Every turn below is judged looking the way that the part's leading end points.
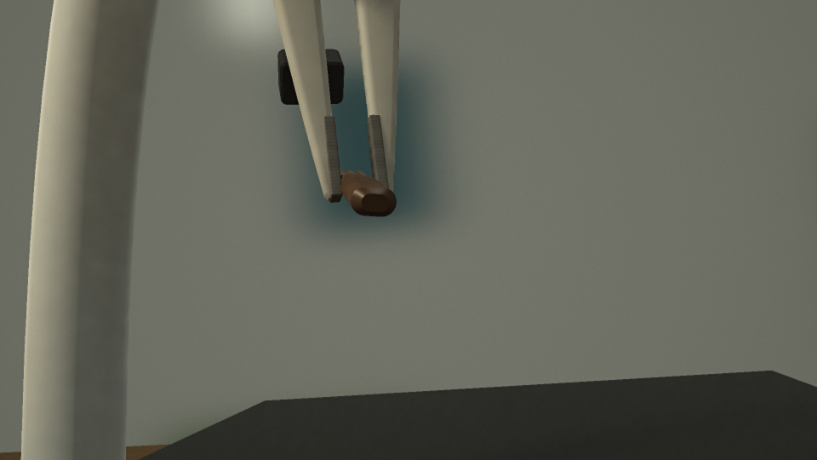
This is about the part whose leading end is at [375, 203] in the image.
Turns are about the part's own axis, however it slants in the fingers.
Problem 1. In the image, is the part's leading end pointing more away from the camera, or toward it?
Toward
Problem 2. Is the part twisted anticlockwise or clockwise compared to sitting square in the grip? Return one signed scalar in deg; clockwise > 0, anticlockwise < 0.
-6
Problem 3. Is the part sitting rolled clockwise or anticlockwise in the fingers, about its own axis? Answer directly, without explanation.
Anticlockwise
